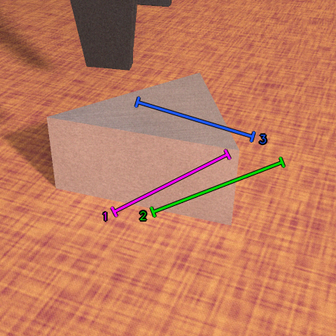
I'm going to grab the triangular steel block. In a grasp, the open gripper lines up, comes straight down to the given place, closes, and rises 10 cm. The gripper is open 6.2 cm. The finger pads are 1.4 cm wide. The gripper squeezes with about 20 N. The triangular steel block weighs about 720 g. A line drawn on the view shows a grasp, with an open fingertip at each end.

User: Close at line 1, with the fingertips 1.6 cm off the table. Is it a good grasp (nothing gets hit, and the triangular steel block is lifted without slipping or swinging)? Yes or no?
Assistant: No
